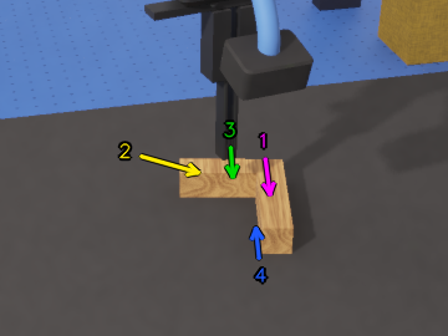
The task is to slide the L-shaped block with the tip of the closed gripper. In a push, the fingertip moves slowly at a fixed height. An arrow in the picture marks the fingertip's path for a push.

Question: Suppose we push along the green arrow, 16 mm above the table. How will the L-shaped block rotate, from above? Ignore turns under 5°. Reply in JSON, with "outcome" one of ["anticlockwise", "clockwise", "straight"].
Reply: {"outcome": "anticlockwise"}
